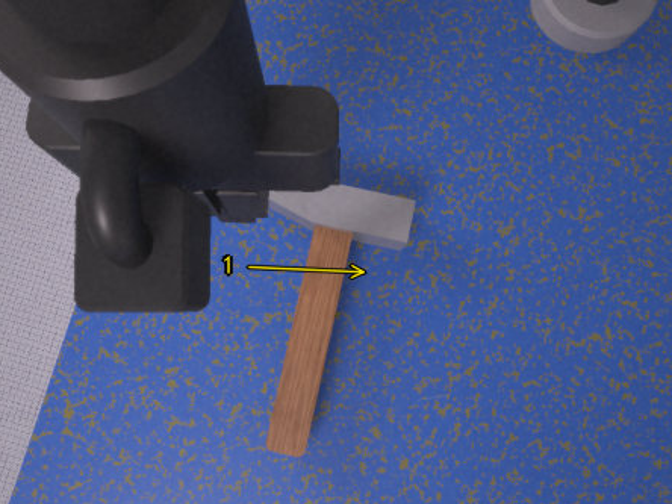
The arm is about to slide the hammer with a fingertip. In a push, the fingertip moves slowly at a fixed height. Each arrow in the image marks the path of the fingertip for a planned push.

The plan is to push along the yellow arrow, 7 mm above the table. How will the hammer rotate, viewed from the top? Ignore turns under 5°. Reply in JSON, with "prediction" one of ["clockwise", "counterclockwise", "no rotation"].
{"prediction": "counterclockwise"}
